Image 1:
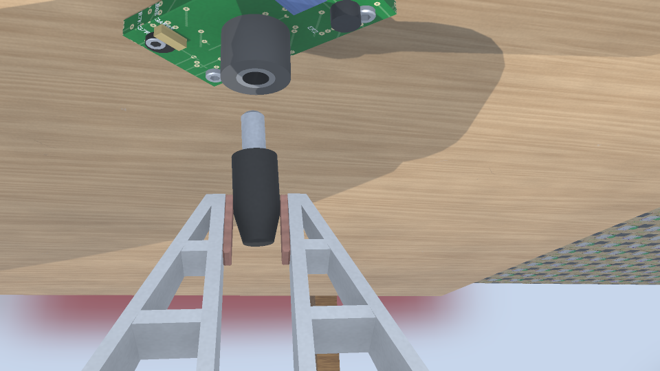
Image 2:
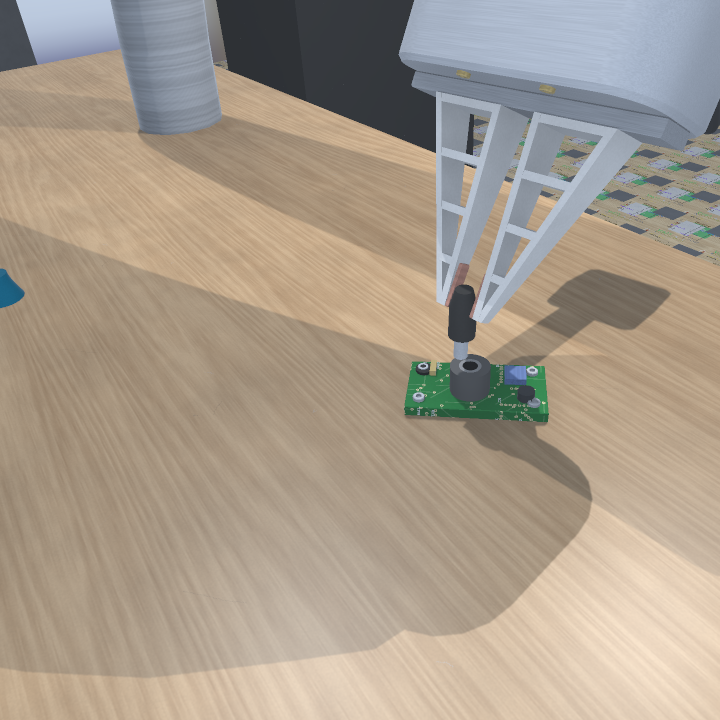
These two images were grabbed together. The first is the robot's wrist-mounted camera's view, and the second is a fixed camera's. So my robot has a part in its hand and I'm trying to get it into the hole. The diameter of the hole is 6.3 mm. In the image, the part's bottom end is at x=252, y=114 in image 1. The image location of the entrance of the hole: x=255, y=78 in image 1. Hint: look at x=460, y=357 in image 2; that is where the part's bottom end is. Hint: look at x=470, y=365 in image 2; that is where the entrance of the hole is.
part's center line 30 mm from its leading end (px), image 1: x=258, y=236
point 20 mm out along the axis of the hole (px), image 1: x=255, y=157
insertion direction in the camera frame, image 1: [-0.04, -0.94, 0.34]
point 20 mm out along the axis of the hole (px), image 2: x=471, y=324
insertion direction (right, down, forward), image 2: [0.07, 0.81, 0.59]
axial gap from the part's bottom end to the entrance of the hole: 6.7 mm
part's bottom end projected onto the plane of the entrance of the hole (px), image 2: x=460, y=370
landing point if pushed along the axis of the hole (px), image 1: x=252, y=89
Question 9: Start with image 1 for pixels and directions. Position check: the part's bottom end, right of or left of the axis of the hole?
left
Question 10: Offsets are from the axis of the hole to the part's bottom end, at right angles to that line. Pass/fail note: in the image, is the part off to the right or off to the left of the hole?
Off to the left
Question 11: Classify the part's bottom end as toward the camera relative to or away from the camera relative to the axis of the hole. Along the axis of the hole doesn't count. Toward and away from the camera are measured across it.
away
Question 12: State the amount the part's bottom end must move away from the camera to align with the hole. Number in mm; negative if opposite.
-5.2
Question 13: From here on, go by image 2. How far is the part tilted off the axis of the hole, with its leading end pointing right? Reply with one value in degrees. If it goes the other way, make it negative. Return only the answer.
-2
